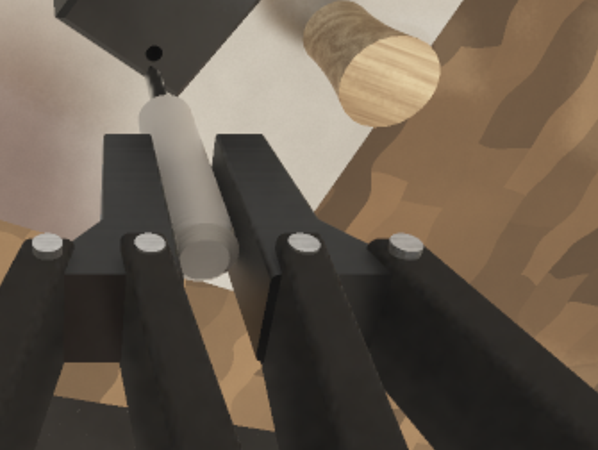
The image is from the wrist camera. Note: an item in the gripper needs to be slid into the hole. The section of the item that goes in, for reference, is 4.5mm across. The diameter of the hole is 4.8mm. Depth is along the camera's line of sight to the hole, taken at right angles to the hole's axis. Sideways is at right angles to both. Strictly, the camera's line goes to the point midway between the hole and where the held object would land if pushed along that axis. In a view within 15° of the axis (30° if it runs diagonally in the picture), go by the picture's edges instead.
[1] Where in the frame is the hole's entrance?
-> [154, 53]
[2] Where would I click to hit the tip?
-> [150, 67]
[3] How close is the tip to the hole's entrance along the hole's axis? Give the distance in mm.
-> 7.3 mm
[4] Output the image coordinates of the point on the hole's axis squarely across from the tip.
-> [158, 63]
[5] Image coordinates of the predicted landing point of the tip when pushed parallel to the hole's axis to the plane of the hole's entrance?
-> [146, 56]
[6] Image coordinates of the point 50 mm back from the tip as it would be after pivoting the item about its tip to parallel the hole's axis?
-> [185, 161]
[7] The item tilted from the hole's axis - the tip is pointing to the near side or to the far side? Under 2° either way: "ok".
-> ok
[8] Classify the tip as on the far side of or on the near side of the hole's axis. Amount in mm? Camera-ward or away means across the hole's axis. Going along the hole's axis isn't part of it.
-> 0.0 mm
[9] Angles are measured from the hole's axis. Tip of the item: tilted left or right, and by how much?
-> Right by 1.9°
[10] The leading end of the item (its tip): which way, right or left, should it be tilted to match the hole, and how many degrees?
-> Left, 1.9°
